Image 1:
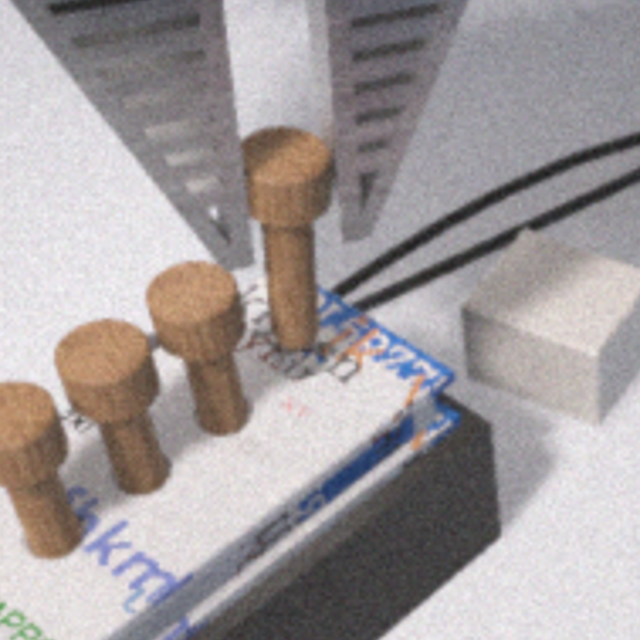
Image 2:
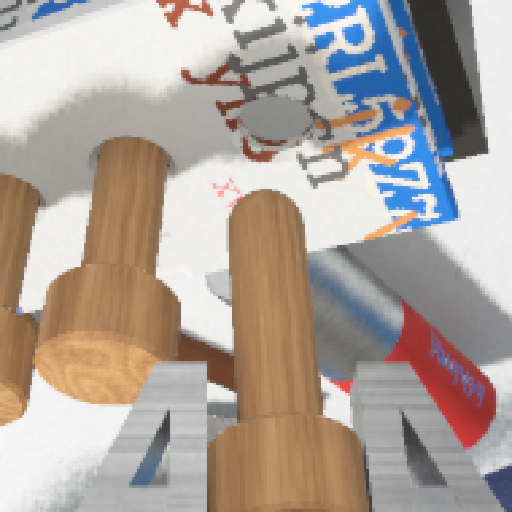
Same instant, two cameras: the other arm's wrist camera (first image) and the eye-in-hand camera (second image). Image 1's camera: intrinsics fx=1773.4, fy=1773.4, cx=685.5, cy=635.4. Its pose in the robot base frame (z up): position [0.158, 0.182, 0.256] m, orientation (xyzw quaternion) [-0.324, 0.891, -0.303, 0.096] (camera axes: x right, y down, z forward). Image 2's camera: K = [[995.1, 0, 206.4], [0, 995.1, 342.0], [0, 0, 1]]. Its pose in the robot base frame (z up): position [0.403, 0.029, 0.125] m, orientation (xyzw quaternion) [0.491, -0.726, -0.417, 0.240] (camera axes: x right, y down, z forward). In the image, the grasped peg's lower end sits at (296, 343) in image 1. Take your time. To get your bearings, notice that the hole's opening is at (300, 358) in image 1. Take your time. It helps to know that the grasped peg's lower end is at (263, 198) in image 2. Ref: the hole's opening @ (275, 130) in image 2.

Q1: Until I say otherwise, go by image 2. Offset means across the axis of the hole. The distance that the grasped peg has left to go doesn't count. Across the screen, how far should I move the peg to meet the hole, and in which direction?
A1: 1 mm to the right
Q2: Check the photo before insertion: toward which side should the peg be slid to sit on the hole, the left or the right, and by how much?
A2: The right, 1 mm
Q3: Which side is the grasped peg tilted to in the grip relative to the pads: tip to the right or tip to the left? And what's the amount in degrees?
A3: Left, 1.8°
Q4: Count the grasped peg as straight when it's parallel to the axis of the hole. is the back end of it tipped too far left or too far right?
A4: right
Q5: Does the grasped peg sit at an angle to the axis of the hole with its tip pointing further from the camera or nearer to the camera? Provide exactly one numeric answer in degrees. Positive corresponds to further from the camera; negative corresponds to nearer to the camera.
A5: -0.8
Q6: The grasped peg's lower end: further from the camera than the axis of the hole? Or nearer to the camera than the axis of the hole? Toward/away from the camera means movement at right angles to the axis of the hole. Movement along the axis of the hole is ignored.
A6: Further
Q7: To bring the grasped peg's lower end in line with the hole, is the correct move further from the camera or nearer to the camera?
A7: Nearer
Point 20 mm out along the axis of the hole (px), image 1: (281, 263)
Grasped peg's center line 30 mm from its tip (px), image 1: (284, 187)
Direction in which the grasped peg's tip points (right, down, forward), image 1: [-0.11, 0.62, 0.77]
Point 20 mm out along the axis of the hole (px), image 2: (270, 289)
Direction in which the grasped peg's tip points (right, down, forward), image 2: [-0.03, -0.85, 0.53]
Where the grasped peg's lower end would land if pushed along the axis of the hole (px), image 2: (265, 151)
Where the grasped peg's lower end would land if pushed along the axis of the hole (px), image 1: (302, 372)
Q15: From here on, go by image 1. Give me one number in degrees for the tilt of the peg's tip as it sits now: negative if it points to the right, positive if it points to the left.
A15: +5.4°
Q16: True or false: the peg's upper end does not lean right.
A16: false
